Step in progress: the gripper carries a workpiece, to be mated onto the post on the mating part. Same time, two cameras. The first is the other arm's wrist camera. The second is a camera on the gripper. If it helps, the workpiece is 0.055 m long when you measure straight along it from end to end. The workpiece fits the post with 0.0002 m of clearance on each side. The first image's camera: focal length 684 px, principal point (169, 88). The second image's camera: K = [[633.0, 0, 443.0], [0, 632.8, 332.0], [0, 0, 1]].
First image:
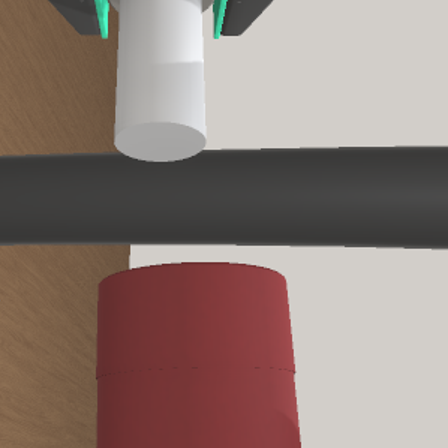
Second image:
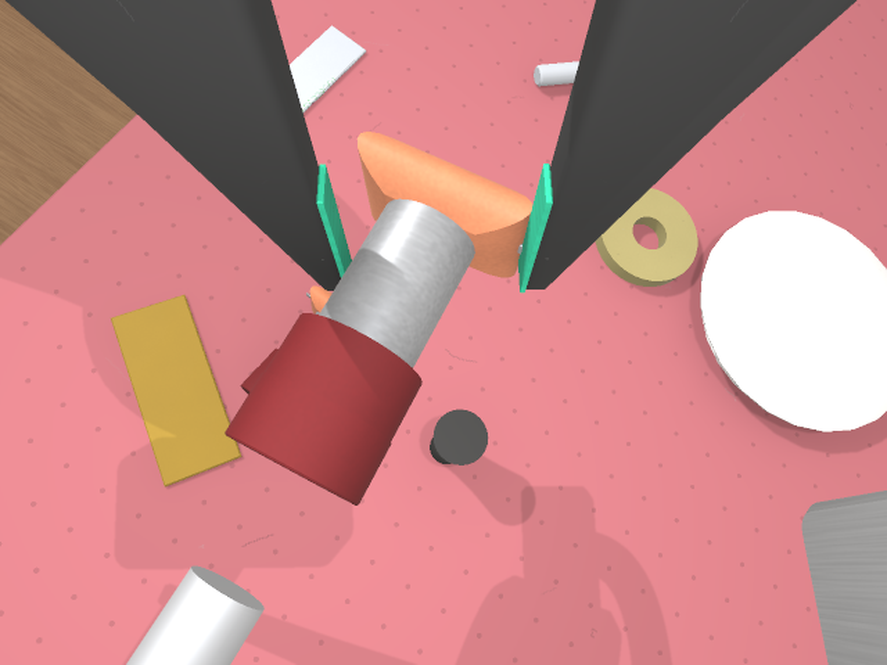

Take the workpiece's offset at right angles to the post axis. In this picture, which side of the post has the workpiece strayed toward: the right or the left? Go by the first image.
It has strayed toward the right.

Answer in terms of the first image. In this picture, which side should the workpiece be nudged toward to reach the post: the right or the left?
It should be nudged toward the left.

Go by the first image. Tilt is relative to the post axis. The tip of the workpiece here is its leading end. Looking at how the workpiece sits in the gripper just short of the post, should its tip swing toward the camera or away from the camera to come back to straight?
Its tip should swing 3° away from the camera.
